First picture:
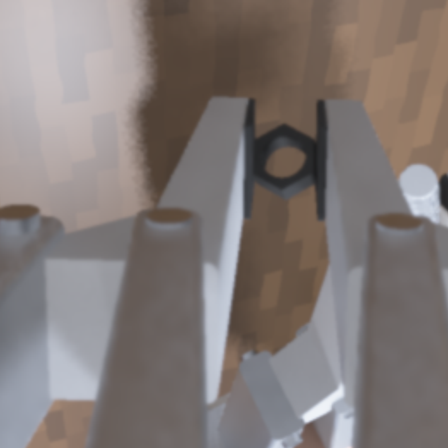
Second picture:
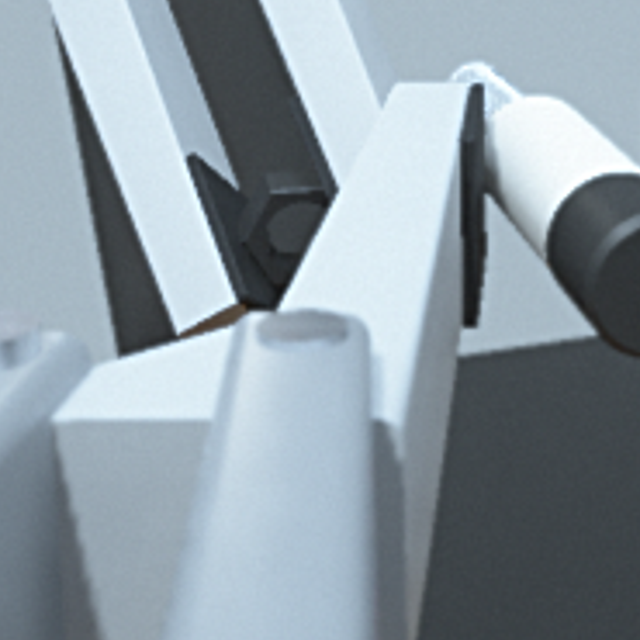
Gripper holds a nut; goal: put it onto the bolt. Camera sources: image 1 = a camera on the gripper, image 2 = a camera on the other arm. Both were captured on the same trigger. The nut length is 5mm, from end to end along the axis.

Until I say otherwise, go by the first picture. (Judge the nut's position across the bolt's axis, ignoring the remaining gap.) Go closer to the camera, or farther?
Closer.

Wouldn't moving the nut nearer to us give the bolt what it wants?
Yes

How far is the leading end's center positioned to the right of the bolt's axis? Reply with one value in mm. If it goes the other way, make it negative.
-19.2

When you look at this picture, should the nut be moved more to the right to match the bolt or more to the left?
right

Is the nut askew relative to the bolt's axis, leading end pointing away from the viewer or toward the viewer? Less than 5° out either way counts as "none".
none

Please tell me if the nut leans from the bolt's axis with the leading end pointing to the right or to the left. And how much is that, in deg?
1° left
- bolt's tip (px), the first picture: (418,181)
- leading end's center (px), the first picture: (287,167)
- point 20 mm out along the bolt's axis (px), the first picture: (411,126)
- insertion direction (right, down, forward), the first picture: [0.19, 0.48, 0.86]
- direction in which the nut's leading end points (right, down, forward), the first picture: [0.16, 0.44, 0.88]
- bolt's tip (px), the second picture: (474,93)
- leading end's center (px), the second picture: (302,237)
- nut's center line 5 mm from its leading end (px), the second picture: (295,219)
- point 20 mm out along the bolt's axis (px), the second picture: (431,47)
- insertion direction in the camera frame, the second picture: [0.25, 0.20, -0.95]
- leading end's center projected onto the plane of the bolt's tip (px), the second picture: (302,239)
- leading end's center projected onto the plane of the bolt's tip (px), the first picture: (287,168)
